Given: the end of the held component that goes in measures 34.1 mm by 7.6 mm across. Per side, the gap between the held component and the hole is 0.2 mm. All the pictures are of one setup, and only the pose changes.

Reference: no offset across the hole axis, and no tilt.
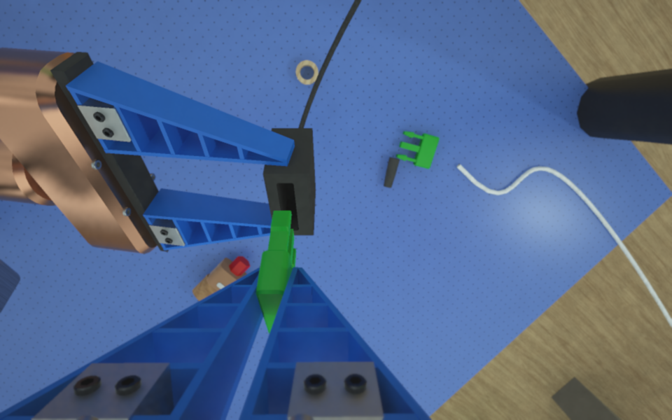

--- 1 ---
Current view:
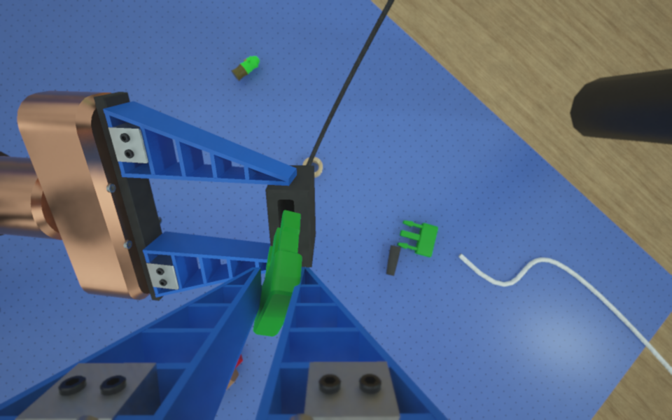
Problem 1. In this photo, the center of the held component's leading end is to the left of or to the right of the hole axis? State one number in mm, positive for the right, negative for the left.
-1.4
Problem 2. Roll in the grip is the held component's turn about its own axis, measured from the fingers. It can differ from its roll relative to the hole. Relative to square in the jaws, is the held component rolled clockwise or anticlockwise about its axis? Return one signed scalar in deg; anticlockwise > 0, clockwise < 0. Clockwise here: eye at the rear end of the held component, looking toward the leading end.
-20
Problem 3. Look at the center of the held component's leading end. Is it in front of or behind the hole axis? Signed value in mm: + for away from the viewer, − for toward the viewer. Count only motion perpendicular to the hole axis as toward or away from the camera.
-5.5
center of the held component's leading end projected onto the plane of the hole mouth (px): (287, 220)

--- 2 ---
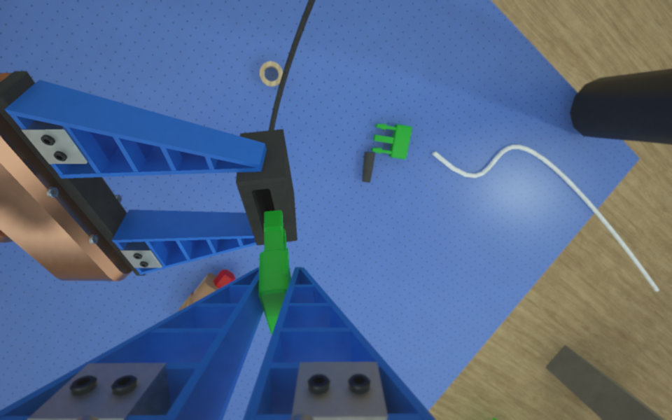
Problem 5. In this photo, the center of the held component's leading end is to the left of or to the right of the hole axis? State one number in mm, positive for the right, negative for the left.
4.4
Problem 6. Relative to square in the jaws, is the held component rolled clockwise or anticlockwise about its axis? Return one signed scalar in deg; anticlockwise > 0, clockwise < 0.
0
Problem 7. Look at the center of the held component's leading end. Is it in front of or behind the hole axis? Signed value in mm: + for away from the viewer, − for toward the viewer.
3.9
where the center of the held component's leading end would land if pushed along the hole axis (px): (276, 221)

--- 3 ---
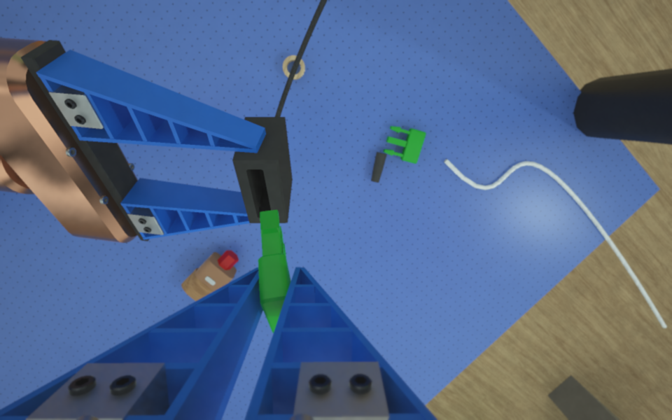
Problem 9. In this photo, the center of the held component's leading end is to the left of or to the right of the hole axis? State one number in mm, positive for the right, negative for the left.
8.8
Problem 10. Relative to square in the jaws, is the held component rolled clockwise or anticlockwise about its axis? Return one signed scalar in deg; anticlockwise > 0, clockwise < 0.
-1
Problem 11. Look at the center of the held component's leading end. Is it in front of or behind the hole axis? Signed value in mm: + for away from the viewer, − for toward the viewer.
-2.8
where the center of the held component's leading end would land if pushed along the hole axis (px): (278, 194)

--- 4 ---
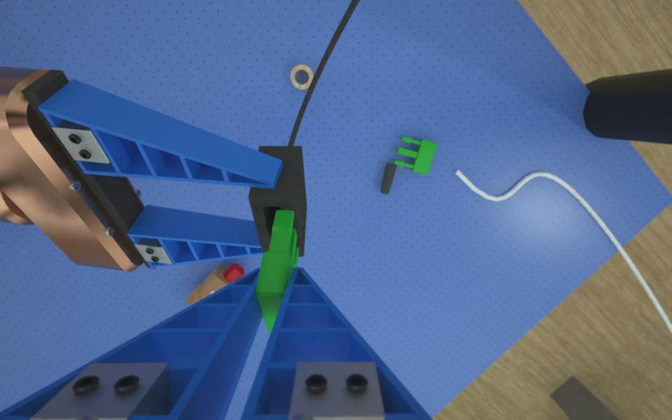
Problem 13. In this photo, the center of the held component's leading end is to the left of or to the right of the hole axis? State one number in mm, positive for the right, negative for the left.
5.6
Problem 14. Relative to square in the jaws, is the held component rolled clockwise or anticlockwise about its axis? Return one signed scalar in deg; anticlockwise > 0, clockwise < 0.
0
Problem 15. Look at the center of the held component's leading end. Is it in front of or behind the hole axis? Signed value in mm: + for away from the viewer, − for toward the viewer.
-3.6
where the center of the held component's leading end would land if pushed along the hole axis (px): (288, 227)

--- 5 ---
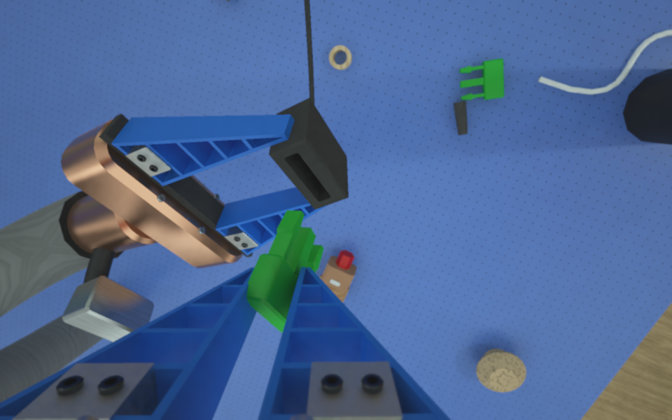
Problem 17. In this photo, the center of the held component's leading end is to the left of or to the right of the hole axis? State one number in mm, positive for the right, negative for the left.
0.4
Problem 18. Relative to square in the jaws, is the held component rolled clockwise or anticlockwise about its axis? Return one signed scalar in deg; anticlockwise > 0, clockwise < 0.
17
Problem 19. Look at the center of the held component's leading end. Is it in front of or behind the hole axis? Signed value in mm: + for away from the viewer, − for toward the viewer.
2.1
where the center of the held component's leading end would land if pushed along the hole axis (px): (309, 182)

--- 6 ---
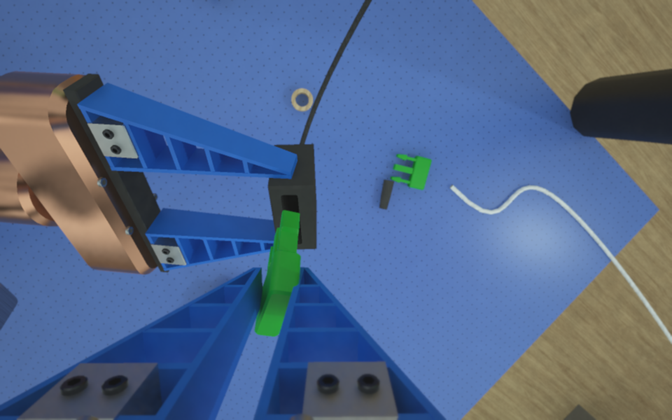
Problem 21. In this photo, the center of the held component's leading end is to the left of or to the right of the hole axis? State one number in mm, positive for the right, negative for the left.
-3.3
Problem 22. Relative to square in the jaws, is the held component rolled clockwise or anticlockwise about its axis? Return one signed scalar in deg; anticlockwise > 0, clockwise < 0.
-18
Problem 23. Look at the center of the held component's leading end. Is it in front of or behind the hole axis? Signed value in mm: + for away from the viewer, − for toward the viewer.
-4.8
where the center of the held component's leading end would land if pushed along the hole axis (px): (285, 213)
